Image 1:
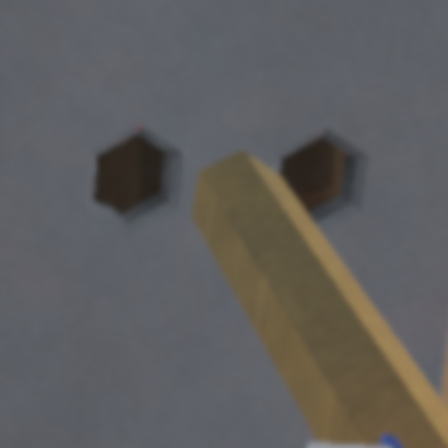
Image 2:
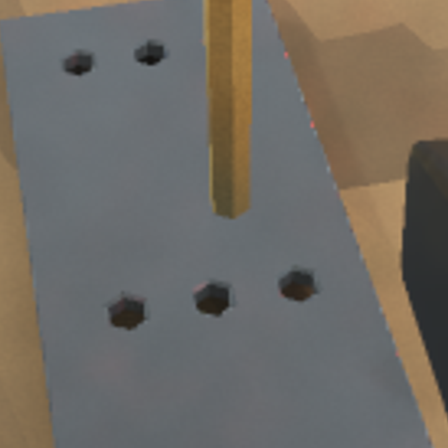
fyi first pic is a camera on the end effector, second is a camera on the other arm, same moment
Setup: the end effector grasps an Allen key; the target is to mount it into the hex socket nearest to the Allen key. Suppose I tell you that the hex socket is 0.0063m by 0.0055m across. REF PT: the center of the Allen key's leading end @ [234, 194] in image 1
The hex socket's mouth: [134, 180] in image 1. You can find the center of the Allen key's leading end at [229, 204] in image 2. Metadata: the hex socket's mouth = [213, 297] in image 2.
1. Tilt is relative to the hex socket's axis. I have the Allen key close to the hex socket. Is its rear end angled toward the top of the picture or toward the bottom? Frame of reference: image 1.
Bottom
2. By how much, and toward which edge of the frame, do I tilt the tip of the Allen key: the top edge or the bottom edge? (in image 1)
4° toward the bottom edge
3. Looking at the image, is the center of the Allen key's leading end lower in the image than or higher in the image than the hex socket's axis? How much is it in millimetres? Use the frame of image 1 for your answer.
Higher, 2.7 mm
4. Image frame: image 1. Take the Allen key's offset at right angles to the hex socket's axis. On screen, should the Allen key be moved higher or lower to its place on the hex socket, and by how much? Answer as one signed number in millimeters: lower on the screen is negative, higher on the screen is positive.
-2.7 mm
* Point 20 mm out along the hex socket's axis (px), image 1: [191, 243]
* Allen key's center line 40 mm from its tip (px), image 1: [376, 418]
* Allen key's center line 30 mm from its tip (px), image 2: [228, 59]
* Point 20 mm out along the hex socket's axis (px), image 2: [213, 212]
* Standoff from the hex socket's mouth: 18.0 mm
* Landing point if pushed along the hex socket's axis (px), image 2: [228, 280]
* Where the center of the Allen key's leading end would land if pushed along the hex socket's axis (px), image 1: [179, 142]
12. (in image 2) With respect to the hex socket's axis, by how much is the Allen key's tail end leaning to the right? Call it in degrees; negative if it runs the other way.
-1
